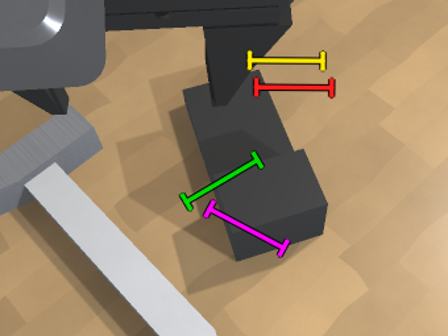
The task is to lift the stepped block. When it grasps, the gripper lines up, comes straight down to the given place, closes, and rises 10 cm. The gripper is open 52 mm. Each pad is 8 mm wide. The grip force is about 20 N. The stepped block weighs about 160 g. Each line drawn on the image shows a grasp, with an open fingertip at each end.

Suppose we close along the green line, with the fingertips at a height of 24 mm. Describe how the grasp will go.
It slips out as the fingers close.
